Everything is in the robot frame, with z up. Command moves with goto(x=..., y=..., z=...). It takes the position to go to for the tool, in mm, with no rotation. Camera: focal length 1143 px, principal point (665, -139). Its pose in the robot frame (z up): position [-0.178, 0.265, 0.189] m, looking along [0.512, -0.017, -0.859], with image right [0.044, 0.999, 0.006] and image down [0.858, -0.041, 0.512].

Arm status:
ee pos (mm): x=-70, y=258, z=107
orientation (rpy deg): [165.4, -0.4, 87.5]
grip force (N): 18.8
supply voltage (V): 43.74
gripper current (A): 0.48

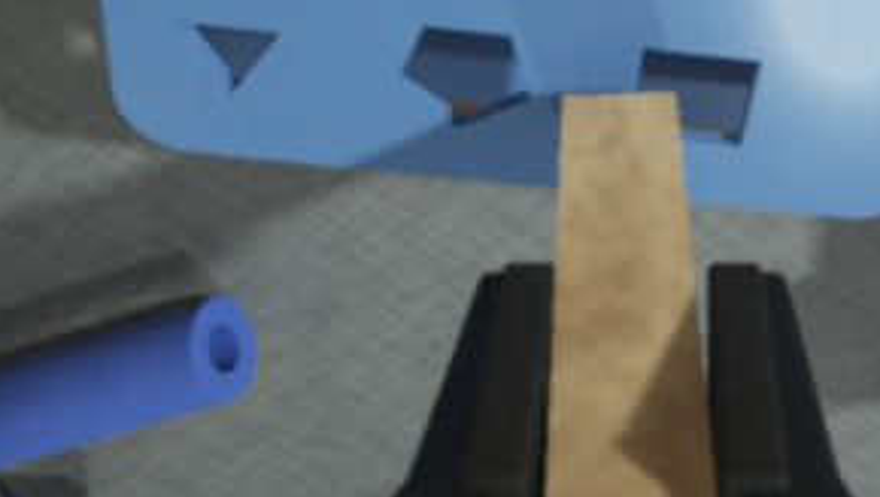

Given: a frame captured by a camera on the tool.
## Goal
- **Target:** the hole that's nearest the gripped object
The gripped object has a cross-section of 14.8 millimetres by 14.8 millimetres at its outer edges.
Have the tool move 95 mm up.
goto(x=-70, y=258, z=202)
